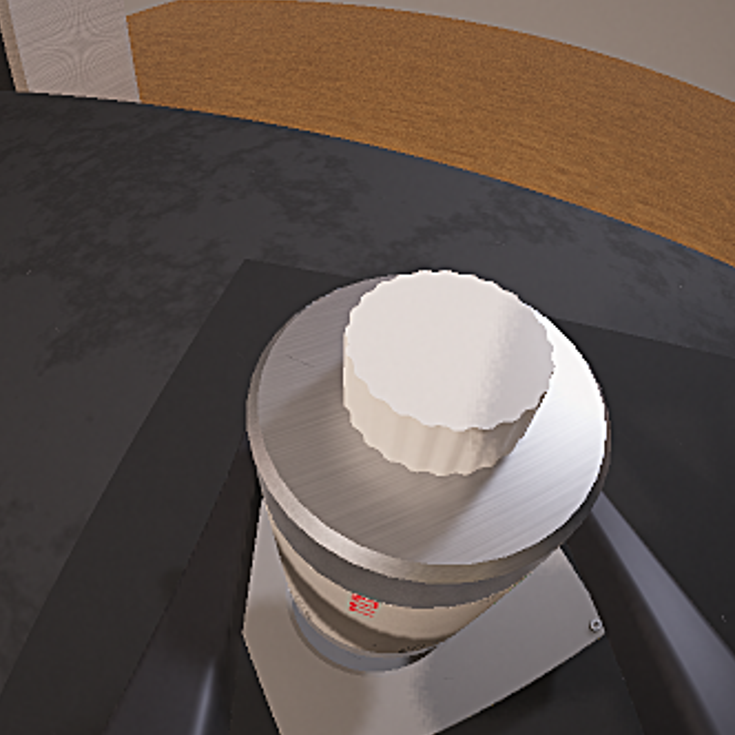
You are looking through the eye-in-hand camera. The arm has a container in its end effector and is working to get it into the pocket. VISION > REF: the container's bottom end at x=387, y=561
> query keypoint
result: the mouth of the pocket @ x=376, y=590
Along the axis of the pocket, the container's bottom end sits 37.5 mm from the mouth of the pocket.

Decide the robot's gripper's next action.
It's lined up and straight, so guide it straight in.
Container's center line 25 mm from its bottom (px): x=396, y=533
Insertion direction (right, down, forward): [0.00, 0.71, 0.71]
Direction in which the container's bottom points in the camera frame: [0.00, 0.71, 0.71]
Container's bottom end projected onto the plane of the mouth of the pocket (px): x=377, y=591
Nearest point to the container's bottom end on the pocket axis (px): x=386, y=560
